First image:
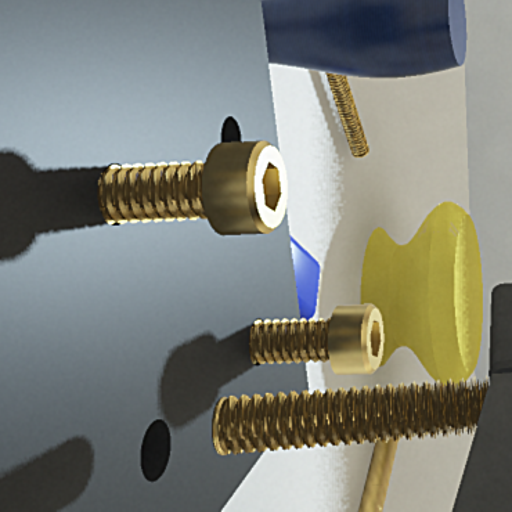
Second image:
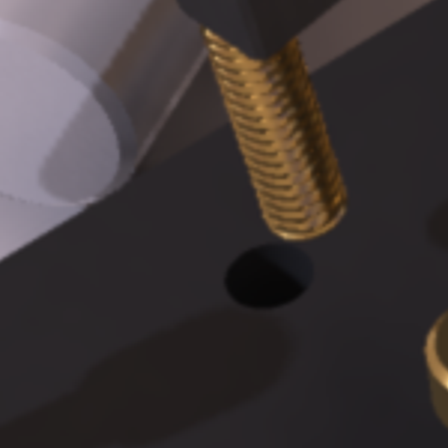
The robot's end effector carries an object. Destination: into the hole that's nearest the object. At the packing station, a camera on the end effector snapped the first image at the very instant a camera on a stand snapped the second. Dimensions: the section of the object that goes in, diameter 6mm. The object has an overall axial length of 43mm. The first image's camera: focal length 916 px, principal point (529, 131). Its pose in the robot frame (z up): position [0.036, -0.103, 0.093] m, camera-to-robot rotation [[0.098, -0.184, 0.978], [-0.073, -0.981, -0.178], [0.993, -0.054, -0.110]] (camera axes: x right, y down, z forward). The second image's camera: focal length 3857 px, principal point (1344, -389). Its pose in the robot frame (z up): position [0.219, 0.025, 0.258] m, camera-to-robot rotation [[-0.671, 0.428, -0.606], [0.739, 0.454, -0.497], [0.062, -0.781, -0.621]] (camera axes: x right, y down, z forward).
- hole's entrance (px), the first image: (156, 450)
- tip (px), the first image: (220, 425)
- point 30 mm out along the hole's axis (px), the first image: (430, 445)
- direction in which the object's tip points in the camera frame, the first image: [-1.00, 0.08, -0.01]
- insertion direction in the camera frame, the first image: [-0.99, 0.05, 0.11]
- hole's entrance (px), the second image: (269, 275)
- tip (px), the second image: (307, 209)
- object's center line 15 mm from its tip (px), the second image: (263, 75)
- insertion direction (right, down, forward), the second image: [-0.06, 0.78, 0.62]
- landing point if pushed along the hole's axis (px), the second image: (319, 289)
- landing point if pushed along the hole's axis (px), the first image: (142, 427)
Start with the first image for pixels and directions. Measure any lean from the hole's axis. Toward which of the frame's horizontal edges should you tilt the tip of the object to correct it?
Toward the top edge
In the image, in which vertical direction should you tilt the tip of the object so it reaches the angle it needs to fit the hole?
Up
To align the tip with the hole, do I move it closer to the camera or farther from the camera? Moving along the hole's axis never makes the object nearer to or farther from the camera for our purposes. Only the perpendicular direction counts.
farther
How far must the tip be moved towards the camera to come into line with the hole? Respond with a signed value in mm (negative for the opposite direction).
-3.3
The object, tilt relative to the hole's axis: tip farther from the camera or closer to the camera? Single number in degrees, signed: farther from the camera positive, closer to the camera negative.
-6
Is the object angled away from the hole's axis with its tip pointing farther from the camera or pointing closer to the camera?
closer
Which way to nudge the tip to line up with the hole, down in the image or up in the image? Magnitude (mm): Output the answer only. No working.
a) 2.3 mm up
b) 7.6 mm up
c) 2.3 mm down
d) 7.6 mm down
c
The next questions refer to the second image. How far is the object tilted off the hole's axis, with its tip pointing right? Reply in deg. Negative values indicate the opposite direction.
+6
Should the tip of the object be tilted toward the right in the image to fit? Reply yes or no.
no
